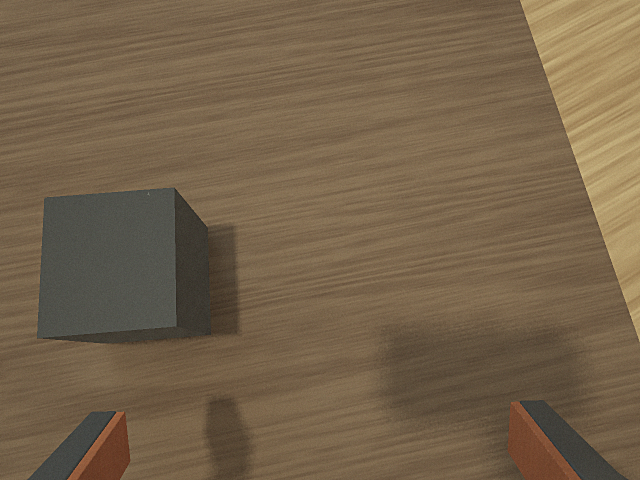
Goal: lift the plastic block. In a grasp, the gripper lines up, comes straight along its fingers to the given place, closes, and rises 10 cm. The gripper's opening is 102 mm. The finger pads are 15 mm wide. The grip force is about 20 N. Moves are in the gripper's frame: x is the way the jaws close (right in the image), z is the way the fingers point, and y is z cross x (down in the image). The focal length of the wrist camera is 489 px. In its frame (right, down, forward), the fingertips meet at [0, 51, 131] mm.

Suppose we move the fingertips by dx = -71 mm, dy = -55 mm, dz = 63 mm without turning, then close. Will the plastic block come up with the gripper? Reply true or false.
true
